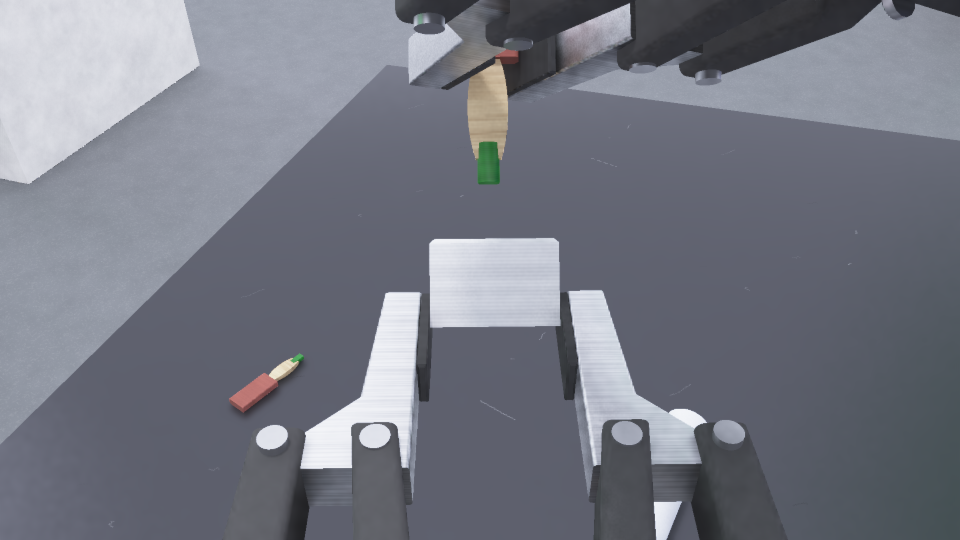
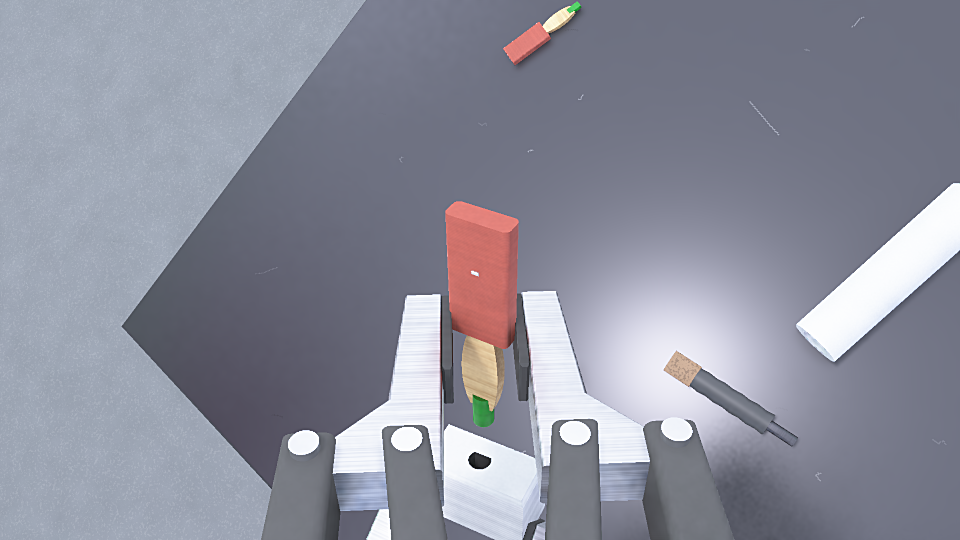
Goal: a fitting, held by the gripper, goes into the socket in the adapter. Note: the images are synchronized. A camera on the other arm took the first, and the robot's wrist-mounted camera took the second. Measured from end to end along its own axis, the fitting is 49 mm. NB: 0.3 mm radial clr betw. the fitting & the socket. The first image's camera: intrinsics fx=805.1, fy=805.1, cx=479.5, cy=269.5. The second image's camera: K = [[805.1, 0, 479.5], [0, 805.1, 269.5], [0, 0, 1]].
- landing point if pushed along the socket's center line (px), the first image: (489, 242)
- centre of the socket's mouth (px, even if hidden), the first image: (488, 241)
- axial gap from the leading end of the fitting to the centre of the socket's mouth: 11 mm
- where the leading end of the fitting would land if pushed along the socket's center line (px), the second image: (483, 455)
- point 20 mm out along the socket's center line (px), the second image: (478, 394)
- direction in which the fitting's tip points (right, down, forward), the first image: [0.01, 1.00, -0.07]
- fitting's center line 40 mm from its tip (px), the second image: (482, 262)
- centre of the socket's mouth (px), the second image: (479, 460)
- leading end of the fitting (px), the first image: (488, 183)
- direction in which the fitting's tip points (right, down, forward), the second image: [0.01, 0.78, 0.62]

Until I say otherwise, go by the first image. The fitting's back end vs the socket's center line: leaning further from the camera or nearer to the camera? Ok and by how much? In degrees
0°

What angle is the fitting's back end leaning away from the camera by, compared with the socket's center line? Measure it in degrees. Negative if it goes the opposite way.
0

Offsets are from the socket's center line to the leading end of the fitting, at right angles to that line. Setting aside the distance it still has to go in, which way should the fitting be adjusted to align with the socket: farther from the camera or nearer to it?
Nearer

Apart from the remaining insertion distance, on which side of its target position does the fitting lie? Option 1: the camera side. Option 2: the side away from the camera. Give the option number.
2
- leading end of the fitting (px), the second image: (483, 419)
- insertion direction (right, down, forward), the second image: [0.01, 0.78, 0.62]
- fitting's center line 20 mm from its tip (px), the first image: (487, 80)
